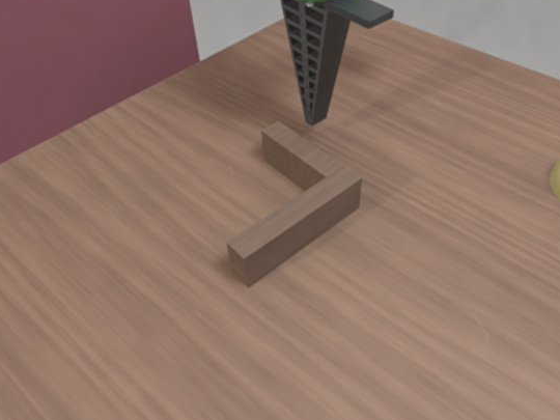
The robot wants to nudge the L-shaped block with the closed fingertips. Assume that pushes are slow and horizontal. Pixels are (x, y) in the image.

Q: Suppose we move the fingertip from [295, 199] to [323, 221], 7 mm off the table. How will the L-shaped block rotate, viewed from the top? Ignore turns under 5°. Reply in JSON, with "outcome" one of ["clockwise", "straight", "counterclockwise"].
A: {"outcome": "straight"}
